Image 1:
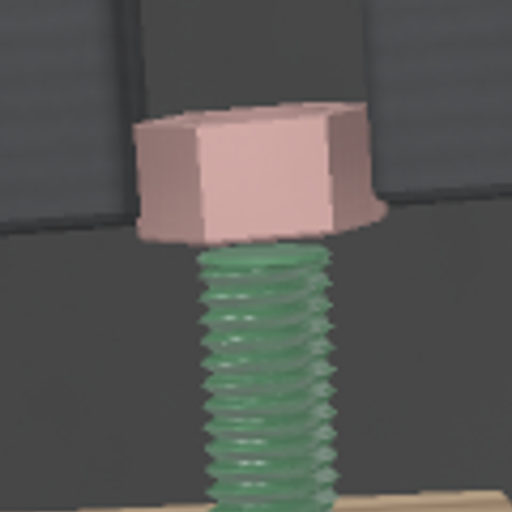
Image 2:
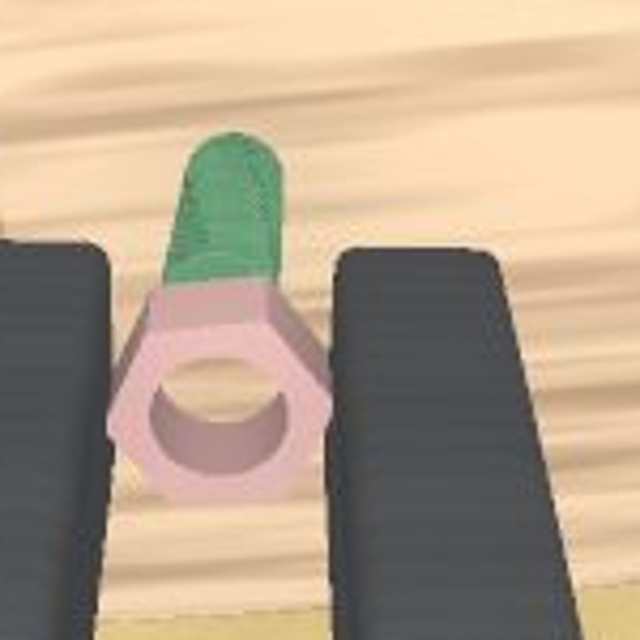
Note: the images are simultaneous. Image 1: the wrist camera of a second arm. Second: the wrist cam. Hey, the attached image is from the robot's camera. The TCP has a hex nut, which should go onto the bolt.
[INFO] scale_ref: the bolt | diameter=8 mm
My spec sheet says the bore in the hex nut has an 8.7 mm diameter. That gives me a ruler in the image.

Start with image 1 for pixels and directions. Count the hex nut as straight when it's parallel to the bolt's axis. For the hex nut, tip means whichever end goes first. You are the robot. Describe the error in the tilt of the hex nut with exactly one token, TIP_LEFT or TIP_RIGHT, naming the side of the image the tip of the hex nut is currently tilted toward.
TIP_RIGHT

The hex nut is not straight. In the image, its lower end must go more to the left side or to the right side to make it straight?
left

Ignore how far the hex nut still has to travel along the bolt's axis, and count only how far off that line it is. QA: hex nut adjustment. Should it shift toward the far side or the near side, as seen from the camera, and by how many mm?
Near side, 4.0 mm
